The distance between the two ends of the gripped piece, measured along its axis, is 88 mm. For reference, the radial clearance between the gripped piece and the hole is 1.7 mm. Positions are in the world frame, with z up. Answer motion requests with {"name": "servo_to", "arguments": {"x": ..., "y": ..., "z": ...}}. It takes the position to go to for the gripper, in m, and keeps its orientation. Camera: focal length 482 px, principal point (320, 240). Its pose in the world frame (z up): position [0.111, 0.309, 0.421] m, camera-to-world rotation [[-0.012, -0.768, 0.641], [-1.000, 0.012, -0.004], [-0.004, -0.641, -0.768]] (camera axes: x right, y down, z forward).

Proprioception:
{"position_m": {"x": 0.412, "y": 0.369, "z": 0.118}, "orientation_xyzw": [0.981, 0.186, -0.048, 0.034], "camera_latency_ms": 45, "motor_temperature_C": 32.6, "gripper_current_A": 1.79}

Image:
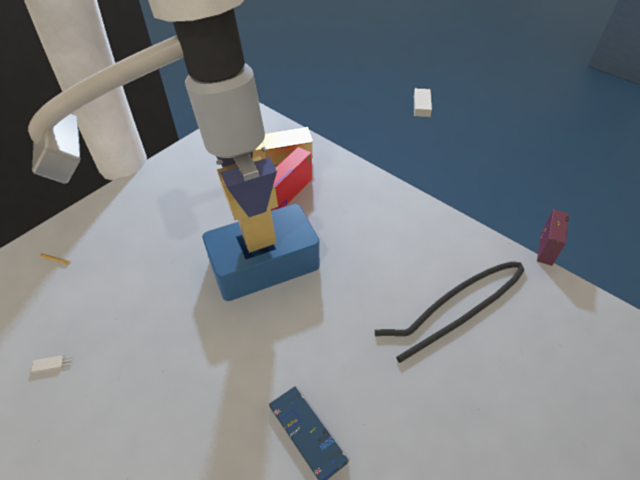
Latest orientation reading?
[0.981, 0.186, -0.048, 0.034]

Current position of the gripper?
{"x": 0.412, "y": 0.369, "z": 0.118}

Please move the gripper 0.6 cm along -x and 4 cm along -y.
{"name": "servo_to", "arguments": {"x": 0.406, "y": 0.329, "z": 0.118}}
